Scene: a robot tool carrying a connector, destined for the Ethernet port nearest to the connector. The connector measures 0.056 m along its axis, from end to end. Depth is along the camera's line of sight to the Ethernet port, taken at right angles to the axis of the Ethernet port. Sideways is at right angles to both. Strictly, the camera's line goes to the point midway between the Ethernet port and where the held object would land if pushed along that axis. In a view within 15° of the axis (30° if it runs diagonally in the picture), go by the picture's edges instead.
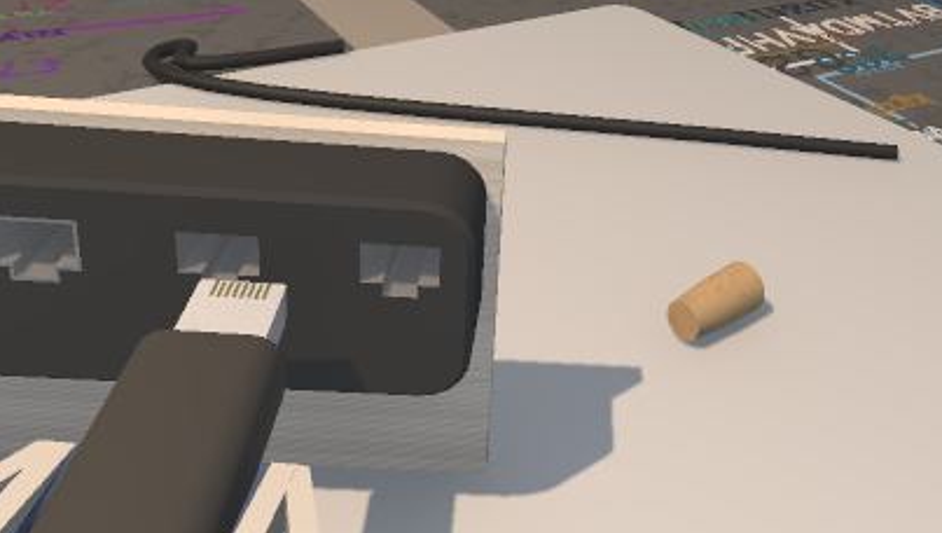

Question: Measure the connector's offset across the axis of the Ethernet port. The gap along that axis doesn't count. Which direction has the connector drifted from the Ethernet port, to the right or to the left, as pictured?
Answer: It has drifted to the right.

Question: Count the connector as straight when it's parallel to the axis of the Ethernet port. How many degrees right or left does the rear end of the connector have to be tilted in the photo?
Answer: 3° left.

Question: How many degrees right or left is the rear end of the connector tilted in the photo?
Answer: 3° right.
